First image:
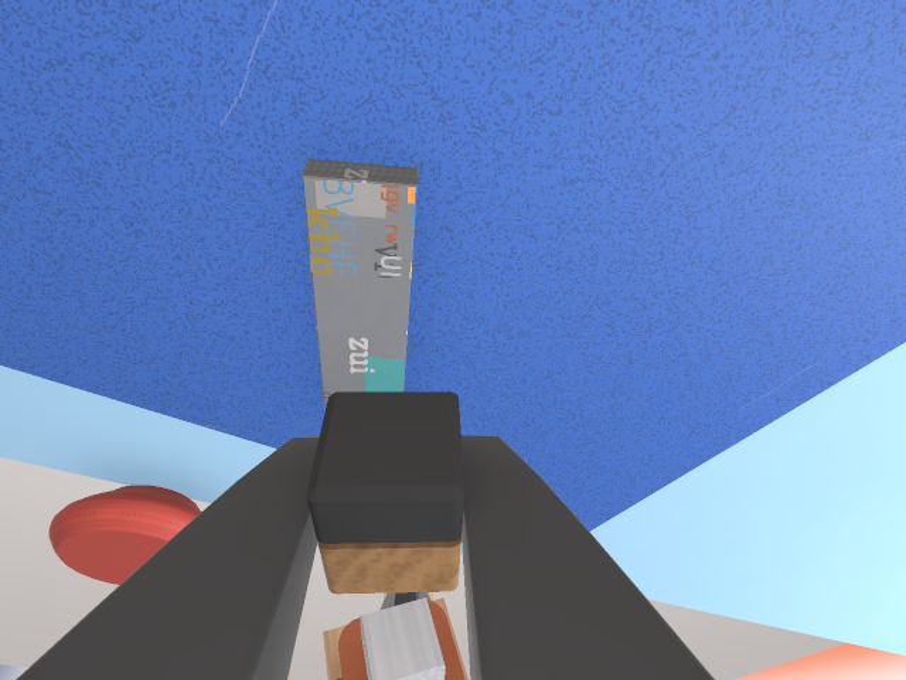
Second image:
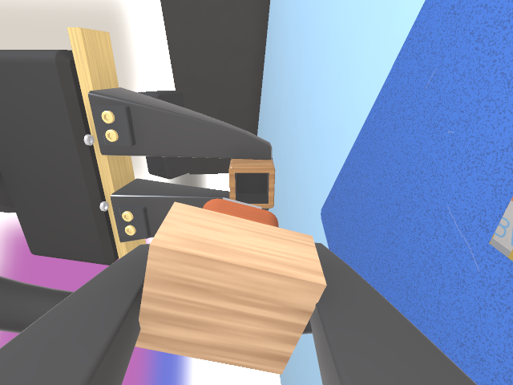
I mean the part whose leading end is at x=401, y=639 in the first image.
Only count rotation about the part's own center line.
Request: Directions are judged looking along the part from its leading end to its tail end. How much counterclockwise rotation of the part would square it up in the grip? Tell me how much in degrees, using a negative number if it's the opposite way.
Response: -15

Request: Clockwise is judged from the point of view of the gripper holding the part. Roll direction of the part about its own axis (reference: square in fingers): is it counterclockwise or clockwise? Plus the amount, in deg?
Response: 15 degrees clockwise

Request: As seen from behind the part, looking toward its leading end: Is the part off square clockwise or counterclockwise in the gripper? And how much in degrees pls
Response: 15 degrees clockwise

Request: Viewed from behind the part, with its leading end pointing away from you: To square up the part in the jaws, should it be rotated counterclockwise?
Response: yes
